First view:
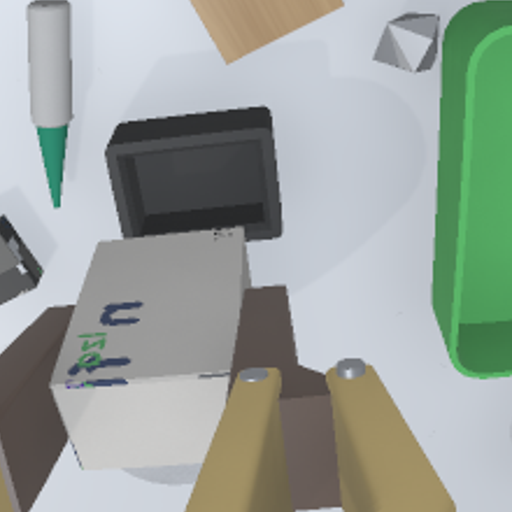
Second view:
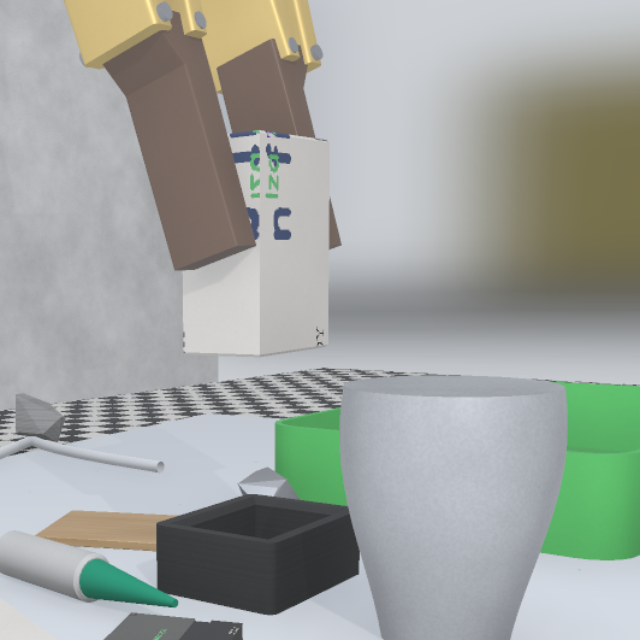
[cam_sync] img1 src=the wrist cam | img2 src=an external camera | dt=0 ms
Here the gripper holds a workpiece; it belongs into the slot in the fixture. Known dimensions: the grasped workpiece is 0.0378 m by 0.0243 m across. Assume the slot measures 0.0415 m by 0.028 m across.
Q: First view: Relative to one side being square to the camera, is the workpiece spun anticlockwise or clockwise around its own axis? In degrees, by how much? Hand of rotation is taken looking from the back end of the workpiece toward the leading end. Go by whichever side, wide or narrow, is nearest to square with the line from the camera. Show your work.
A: Across its leading end, its midline runs from (111, 279) to (246, 266)
Square to the camera, that would run from (109, 261) to (245, 284)
So it's rolled about 18° anticlockwise
Final answer: 18° anticlockwise
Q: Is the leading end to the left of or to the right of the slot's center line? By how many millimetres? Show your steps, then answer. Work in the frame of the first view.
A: Leading end at (177, 273), slot at (195, 193)
Gap along the axis ≈ 47.9 mm
Pushed straight in, it lands at (190, 192)
Its miss has a component of 4.3 px to the left
Scale that way ≈ 3.15 px/mm
Offset = 4.3 / 3.15 = 1.4 mm
Final answer: 1.4 mm left
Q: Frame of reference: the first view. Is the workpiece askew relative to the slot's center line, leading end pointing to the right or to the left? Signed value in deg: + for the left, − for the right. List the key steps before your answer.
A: Leading end at (177, 273)
50 mm back along its center line: (157, 400)
If it were straight, that would be at (159, 400)
The difference has a component of 1.8 px to the left
At about 4.77 px/mm, that's 1.8 / 4.77 = 0.4 mm
Its back end leans asin(0.4 / 50) = 0° that way
Final answer: 0
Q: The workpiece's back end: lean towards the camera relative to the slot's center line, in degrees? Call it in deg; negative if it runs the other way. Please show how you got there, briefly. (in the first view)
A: If it were straight, the workpiece would be seen about 32° from end-on
It's seen about 33° from end-on
Its back end leans 33 - 32 = 1° further from the camera, so its leading end points nearer to the camera
Final answer: -1
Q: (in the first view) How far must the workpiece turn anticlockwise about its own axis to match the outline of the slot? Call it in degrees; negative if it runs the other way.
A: 0
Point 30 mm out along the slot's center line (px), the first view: (187, 240)
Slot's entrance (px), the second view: (260, 516)
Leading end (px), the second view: (257, 350)
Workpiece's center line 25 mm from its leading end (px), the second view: (257, 261)
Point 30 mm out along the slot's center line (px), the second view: (260, 413)
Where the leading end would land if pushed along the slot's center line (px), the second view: (256, 516)
